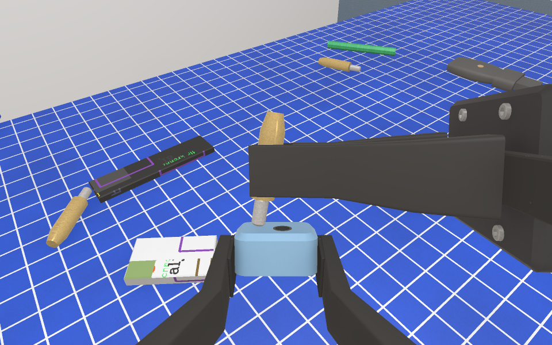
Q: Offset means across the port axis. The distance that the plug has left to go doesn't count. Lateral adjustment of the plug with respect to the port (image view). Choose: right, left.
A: Right
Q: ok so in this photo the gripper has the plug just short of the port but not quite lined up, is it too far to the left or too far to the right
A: too far to the left
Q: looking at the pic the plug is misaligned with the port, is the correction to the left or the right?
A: to the right
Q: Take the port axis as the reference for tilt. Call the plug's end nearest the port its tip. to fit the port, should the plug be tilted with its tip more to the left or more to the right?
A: right
